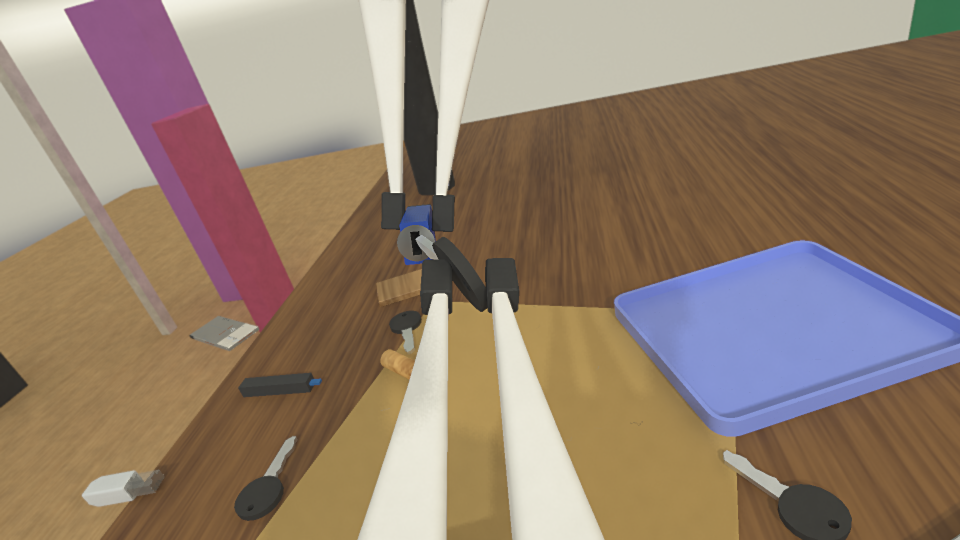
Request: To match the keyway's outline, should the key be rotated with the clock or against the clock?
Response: with
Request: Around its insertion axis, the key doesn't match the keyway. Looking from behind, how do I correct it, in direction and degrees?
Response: Clockwise by 24.7°
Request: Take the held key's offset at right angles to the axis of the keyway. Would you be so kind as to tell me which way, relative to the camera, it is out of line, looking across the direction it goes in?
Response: Toward the camera
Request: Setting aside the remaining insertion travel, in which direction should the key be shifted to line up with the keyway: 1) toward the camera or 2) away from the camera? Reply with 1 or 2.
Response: 2
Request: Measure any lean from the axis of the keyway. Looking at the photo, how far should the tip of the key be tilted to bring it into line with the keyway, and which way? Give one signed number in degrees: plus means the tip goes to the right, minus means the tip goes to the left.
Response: 19.3°
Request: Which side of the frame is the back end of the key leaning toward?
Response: Right
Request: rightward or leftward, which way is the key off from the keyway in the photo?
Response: rightward
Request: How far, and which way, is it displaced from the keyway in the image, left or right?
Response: 2.3 mm right
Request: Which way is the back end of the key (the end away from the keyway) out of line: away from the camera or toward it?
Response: Toward it
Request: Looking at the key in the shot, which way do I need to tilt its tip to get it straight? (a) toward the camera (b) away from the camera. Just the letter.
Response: a
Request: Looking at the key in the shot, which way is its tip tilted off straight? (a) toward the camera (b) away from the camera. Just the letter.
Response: b
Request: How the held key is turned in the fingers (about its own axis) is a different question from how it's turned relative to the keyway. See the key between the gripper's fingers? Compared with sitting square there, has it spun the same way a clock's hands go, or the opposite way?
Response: It has spun the opposite way to a clock's hands, by 29.5°.
